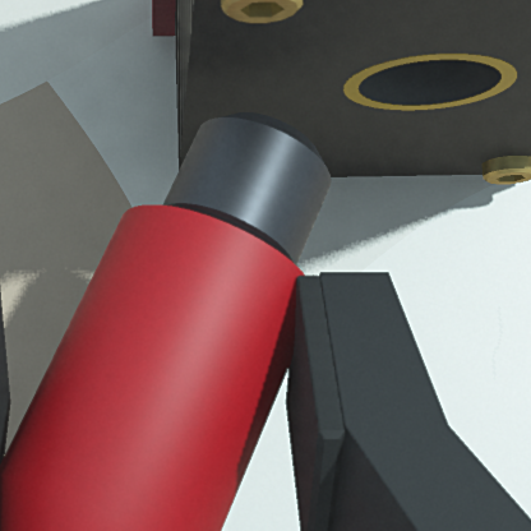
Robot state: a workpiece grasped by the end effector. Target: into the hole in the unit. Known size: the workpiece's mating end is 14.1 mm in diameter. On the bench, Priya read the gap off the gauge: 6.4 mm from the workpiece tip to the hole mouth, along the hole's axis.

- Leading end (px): (271, 141)
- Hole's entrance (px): (429, 83)
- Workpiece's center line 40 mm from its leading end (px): (103, 514)
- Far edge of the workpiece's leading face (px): (271, 163)
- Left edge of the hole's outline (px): (358, 88)
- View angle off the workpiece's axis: 64°
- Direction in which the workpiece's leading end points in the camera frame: [0.41, -0.83, 0.37]
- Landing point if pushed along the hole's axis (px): (269, 80)

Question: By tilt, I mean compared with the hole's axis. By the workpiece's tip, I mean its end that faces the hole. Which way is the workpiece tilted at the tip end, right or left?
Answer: Right

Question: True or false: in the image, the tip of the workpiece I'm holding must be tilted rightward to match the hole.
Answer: False

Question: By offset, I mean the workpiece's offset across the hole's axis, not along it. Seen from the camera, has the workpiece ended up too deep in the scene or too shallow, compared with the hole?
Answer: Too shallow

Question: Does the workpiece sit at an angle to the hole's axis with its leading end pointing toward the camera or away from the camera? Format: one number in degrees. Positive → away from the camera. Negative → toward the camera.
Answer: 14

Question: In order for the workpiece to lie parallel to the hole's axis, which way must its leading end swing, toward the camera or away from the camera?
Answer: Toward
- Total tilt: 27°
